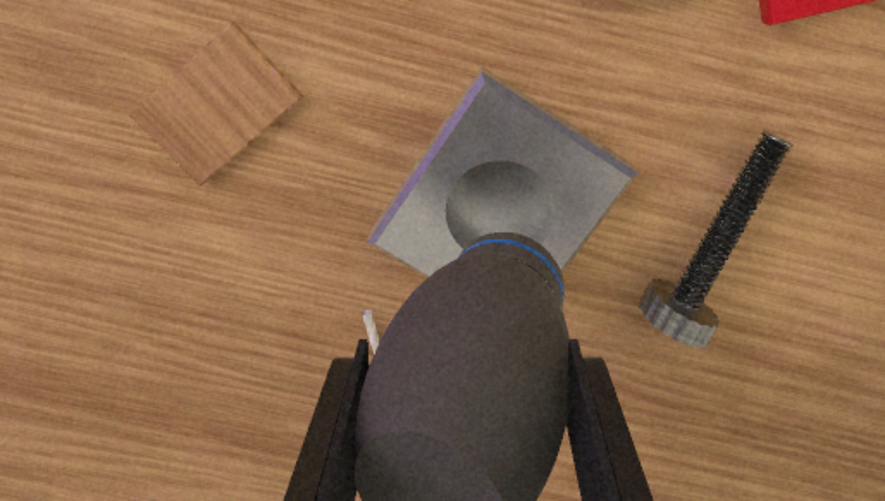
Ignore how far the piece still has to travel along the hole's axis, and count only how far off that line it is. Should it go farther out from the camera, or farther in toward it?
Farther in toward the camera, 5.2 mm.
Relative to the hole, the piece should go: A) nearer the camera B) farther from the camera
A
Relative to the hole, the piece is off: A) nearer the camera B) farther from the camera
B
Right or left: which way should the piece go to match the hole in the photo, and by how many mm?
Left, 0.8 mm
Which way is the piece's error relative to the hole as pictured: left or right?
Right
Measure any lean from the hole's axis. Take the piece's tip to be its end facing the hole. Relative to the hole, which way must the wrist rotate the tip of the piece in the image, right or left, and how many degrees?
Left, 15 degrees
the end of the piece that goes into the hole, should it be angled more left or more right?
left
